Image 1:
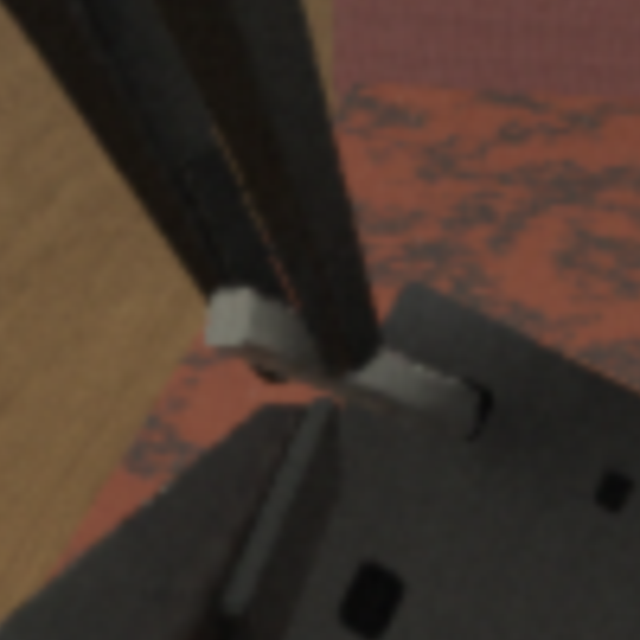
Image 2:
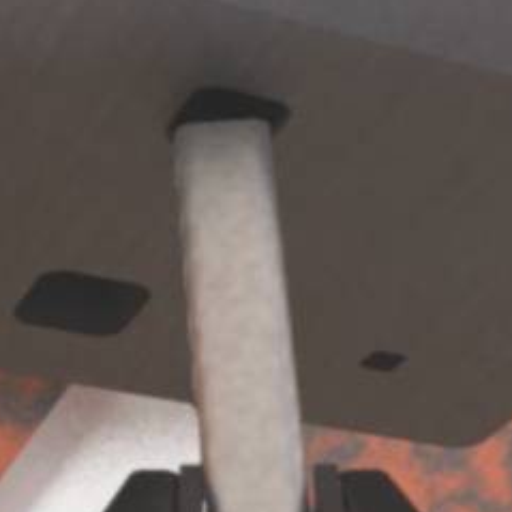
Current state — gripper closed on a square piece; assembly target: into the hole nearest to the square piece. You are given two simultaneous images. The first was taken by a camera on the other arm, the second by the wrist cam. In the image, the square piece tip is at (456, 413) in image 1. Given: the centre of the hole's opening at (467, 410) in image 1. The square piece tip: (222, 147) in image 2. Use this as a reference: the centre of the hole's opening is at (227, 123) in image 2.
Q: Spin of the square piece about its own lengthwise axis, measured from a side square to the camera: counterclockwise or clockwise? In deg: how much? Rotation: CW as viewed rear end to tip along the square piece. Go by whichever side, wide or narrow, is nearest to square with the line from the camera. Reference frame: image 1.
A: Hard to tell from this view: probably between 10° counterclockwise and 51° counterclockwise. A closer look or another angle would help.
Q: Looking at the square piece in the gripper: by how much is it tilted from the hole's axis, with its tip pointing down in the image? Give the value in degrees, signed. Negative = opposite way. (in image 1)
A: 0
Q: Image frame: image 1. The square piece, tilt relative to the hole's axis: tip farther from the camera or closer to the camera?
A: farther
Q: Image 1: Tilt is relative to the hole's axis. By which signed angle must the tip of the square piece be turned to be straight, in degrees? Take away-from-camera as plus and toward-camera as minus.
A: -3°
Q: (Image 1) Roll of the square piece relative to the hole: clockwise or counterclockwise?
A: counterclockwise
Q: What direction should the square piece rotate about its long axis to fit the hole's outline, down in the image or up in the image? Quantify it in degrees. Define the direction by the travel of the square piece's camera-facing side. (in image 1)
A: down, 25°
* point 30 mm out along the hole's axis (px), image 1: (332, 351)
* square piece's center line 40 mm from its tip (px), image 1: (279, 339)
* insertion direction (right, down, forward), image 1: [0.56, 0.28, 0.78]
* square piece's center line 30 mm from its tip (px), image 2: (254, 491)
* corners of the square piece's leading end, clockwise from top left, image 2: (173, 125), (270, 118), (268, 168), (175, 175)
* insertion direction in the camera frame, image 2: [-0.03, -0.92, 0.40]
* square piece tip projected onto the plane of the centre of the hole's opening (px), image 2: (221, 130)
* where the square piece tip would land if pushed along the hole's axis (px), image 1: (463, 416)
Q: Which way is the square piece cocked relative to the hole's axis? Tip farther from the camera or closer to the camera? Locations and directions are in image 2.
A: closer
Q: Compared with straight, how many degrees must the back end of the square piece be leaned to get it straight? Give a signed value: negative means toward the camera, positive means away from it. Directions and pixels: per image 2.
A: -2°
